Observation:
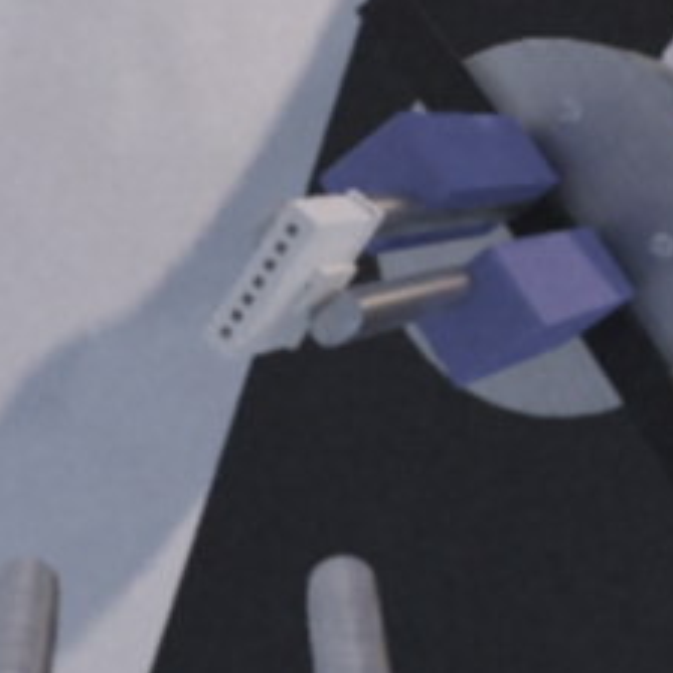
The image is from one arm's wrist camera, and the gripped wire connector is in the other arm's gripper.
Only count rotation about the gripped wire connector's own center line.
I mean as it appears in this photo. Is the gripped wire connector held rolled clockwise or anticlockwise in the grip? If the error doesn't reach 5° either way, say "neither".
anticlockwise
